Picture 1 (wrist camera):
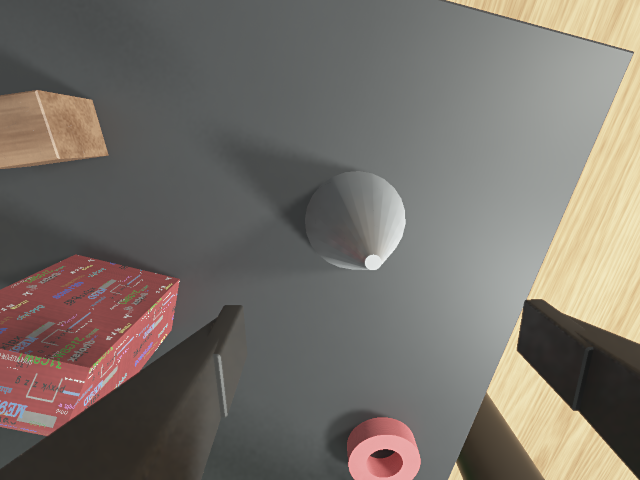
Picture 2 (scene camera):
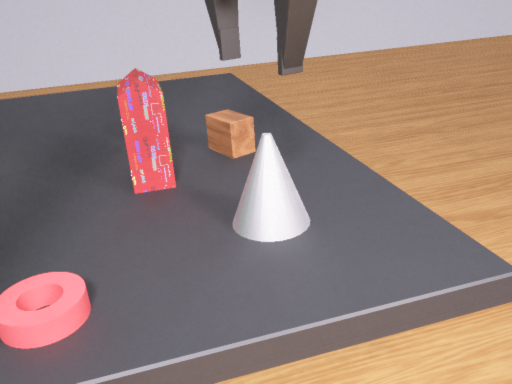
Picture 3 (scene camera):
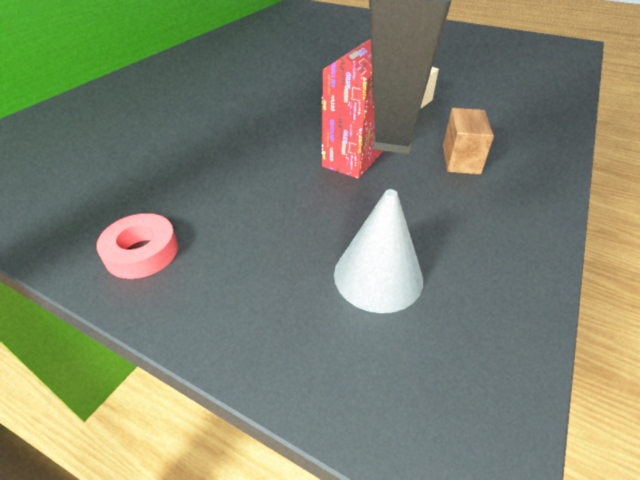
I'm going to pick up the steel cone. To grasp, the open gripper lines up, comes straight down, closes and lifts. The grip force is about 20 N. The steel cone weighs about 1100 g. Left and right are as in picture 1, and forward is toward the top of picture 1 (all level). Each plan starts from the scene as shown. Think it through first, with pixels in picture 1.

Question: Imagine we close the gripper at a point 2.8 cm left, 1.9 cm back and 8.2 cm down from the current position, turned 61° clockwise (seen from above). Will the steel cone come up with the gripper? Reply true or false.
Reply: Open fingertips: [263, 216] and [344, 343]
Their height above the table: 6.6 cm
Way in: clear.
Between the pads: nothing. They close 1.9 cm to the side of it.
Answer: false

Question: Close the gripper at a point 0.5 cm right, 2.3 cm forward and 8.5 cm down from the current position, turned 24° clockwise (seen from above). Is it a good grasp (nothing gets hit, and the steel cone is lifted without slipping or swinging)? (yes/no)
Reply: Open fingertips: [289, 178] and [440, 241]
Their height above the table: 6.4 cm
Way in: clear.
The fingers overlap it by 0.6 cm from their tips.
They only catch its edge, so the first finger pushes it aside.
Answer: no
